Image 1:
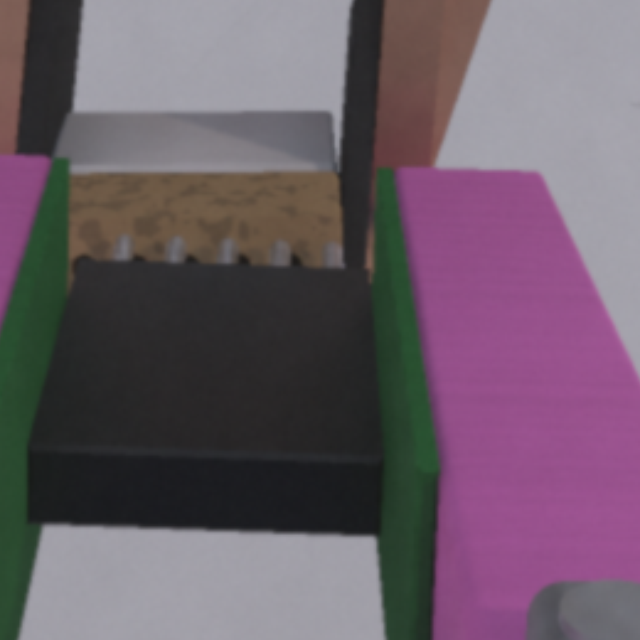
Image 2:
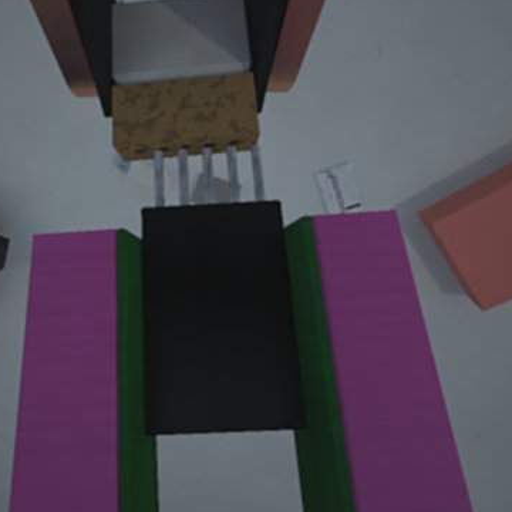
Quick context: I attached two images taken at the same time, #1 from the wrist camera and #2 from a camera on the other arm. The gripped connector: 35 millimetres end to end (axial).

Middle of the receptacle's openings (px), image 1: (186, 268)
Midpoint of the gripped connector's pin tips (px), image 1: (228, 247)
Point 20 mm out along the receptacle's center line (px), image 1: (172, 392)
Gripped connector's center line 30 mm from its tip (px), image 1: (208, 446)
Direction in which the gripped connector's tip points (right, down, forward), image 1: [0.02, -0.15, 0.99]
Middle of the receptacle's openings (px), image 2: (187, 147)
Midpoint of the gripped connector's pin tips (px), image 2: (206, 149)
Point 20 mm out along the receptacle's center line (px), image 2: (195, 283)
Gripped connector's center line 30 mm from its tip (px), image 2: (221, 376)
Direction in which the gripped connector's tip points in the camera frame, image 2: [-0.05, -0.97, 0.24]
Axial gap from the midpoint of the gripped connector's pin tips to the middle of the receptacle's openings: 1 mm
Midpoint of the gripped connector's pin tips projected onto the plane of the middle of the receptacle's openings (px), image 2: (205, 141)
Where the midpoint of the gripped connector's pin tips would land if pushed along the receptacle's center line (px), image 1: (228, 241)
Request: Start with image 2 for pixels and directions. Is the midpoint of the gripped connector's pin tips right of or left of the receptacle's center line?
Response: Right
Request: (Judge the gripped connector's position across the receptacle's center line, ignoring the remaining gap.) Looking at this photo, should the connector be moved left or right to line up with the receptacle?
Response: It should be moved left.
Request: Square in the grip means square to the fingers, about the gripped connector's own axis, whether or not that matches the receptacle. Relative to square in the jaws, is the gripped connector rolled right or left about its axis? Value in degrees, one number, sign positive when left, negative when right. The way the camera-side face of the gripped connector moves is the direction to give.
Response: 0
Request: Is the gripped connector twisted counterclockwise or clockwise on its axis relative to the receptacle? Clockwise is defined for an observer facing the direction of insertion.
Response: Clockwise
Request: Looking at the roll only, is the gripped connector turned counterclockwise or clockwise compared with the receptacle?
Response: Clockwise
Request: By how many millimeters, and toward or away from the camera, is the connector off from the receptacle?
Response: 2 mm toward the camera.
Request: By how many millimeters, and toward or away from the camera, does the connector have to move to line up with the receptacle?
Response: 2 mm away from the camera.
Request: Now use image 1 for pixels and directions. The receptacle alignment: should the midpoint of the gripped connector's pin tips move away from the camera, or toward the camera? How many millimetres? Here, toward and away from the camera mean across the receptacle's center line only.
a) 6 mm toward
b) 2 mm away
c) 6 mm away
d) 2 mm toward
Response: b
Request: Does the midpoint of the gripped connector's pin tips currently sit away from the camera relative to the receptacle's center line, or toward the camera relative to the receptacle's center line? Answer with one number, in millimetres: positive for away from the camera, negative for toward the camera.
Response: -2
